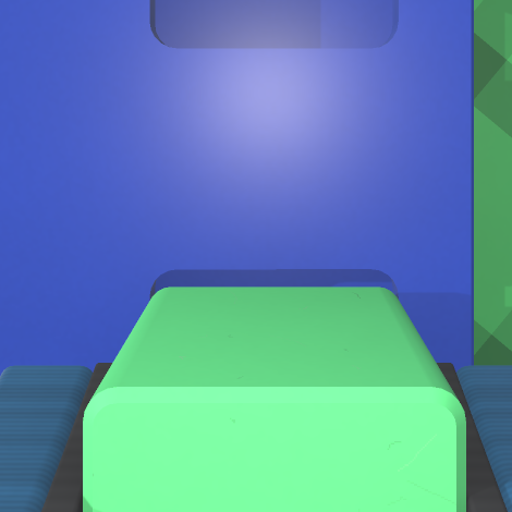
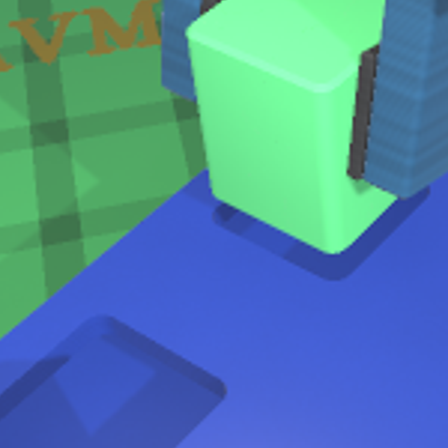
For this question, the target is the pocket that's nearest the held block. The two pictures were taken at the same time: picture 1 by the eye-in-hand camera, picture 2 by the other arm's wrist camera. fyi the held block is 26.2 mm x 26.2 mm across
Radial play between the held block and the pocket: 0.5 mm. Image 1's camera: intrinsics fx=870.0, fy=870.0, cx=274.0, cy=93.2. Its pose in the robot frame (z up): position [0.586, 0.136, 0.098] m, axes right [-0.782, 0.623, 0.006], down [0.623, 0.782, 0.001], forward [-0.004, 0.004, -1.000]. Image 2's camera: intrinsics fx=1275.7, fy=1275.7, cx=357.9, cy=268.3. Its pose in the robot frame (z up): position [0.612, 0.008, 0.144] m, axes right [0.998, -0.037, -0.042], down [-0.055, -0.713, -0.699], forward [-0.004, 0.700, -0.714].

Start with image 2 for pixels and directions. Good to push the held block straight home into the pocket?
Yes. It's lined up and straight, so guide it straight in.
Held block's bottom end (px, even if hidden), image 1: [274, 410]
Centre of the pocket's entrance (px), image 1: [274, 393]
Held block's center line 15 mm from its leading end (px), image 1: [274, 473]
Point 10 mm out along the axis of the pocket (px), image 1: [274, 428]
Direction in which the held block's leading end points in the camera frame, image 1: [0.00, 0.00, 1.00]
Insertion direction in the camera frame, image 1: [-0.01, 0.00, 1.00]
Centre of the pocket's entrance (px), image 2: [321, 202]
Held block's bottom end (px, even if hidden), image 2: [320, 181]
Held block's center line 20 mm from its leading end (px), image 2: [312, 81]
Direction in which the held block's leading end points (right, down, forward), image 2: [0.04, 0.70, 0.72]
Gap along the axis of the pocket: 4.5 mm
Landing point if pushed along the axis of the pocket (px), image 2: [322, 201]
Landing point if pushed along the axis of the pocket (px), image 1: [274, 395]
